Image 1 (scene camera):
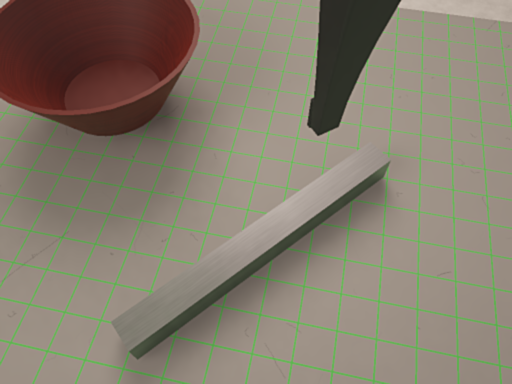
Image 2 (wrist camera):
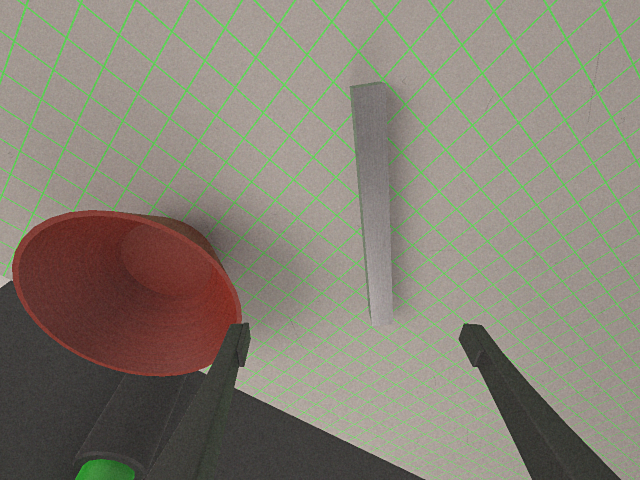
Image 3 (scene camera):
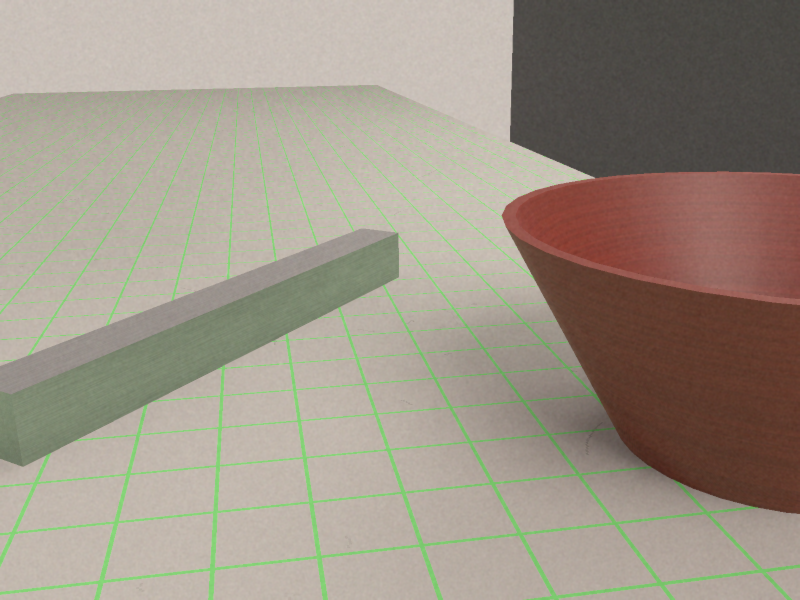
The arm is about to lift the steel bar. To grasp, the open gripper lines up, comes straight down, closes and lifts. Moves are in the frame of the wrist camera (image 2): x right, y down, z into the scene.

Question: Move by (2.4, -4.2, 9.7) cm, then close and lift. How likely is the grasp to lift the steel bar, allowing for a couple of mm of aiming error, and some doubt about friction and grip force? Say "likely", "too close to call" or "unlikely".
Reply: too close to call
